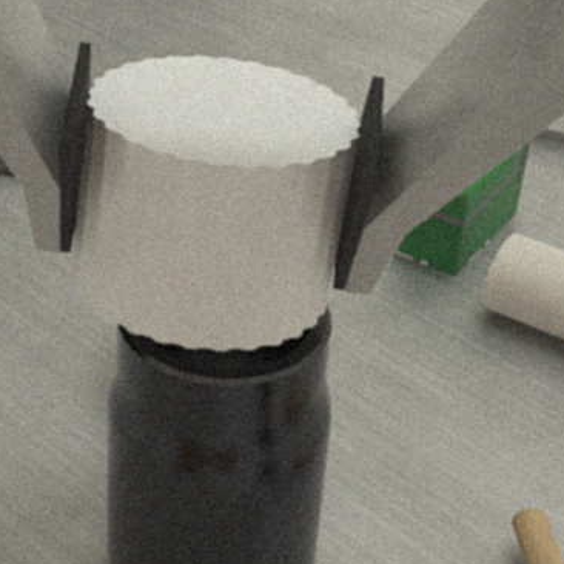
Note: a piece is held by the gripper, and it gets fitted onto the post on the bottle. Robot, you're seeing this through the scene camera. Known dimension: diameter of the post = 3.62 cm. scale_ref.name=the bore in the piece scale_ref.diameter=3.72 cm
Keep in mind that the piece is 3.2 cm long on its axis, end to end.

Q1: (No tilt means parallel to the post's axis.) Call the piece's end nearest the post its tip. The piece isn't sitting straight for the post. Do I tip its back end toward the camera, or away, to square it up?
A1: Toward

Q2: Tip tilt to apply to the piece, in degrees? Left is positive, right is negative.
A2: -5°

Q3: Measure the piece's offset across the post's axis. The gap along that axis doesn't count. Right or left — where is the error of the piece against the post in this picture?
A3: Left

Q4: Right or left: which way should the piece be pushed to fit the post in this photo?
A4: It should be pushed to the right.

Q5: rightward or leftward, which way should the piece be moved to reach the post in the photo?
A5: rightward
